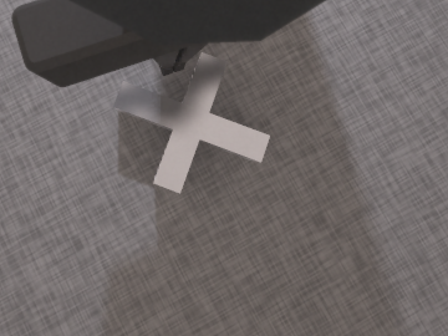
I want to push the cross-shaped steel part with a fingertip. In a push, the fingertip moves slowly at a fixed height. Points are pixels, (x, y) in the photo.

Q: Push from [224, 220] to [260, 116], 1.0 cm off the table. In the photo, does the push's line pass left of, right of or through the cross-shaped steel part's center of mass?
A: Right of it

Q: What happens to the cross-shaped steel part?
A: It slides, and turns counterclockwise by about 35° (seen from above).
